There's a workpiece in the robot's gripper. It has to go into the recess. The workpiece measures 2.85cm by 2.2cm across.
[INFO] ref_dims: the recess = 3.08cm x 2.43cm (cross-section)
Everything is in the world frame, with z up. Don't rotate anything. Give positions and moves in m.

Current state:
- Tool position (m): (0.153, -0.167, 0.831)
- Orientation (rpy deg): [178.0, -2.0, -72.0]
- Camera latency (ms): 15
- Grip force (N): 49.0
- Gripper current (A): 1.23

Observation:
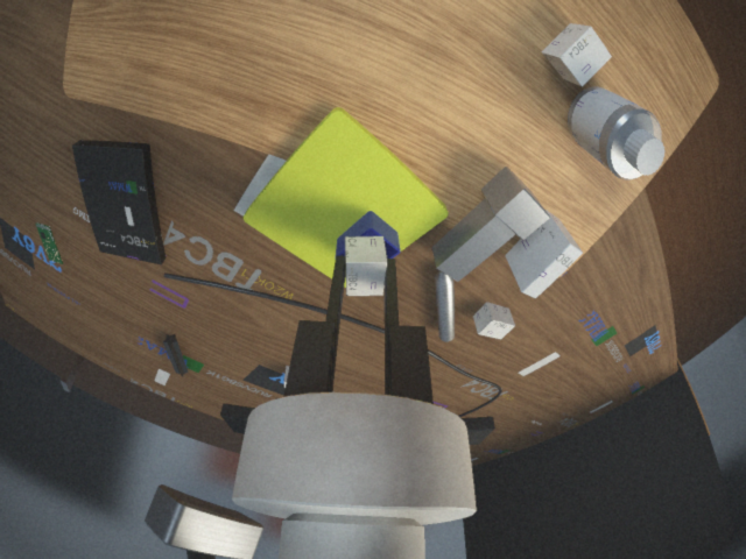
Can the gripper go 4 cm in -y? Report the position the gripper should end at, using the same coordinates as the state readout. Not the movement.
(0.153, -0.207, 0.831)
